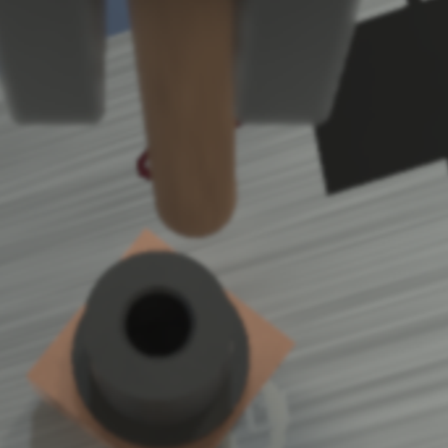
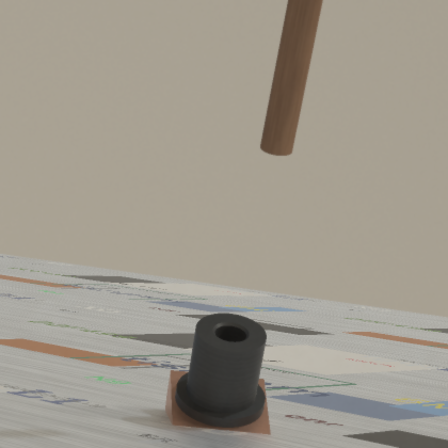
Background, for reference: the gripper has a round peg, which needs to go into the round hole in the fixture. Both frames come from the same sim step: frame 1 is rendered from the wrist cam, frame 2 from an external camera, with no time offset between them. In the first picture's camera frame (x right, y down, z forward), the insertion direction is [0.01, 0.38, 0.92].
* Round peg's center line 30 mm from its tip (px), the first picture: (182, 28)
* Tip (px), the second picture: (276, 149)
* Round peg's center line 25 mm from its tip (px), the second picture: (301, 20)
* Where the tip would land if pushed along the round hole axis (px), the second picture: (242, 340)
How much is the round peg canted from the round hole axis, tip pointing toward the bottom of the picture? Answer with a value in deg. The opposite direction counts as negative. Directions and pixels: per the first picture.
3
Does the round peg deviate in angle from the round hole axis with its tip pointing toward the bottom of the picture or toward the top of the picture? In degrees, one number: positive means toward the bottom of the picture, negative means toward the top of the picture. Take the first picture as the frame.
3
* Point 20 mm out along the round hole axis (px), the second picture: (245, 245)
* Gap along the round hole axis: 42 mm
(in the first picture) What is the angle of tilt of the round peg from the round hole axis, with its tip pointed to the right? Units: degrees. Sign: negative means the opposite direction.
1
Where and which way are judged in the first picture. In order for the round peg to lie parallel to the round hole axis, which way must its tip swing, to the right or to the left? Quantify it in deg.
Left, 1 degree
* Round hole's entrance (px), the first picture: (157, 323)
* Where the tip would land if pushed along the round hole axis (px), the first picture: (196, 324)
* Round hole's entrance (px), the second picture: (231, 332)
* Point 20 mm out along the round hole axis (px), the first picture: (152, 272)
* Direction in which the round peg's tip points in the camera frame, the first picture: [0.04, 0.43, 0.90]
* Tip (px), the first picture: (195, 199)
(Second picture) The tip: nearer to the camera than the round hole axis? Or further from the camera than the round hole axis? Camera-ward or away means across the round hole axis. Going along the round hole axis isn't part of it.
Nearer
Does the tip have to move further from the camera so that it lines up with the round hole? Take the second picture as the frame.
Yes
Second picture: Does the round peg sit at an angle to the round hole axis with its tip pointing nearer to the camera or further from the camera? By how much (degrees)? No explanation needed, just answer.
Nearer, 3 degrees
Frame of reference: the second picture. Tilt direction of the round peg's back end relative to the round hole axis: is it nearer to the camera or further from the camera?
Further
